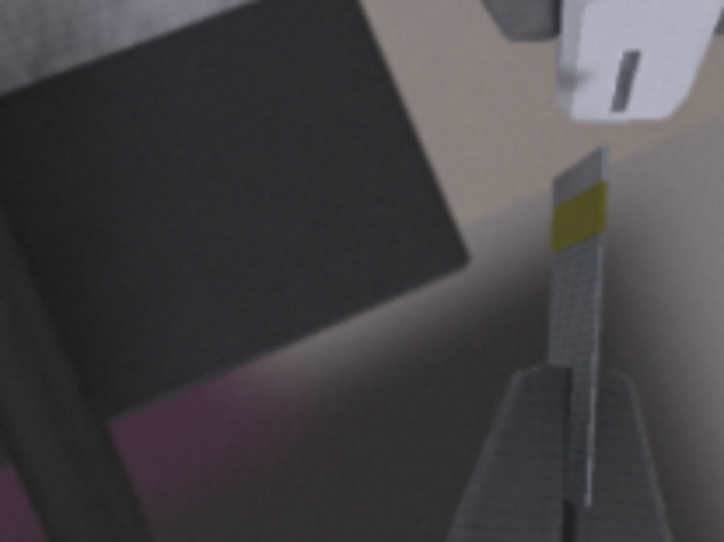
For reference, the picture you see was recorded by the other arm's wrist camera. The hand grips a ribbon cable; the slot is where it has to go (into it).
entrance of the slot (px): (624, 85)
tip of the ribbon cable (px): (579, 163)
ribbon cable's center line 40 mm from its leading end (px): (566, 468)
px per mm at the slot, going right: 7.7
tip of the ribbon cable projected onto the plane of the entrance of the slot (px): (580, 94)
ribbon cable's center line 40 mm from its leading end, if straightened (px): (576, 468)

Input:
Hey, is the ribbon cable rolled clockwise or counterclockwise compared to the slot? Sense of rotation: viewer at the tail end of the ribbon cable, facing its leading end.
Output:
clockwise

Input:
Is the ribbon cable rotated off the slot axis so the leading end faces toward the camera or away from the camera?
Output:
toward

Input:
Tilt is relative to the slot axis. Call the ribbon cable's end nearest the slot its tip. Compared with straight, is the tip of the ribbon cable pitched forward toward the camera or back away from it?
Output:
The tip is pitched forward toward the camera.

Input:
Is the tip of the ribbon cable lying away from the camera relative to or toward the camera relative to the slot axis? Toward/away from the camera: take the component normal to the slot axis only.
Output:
away

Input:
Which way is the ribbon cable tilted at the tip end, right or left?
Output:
Right

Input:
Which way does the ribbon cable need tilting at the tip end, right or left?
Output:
Left
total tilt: 4°
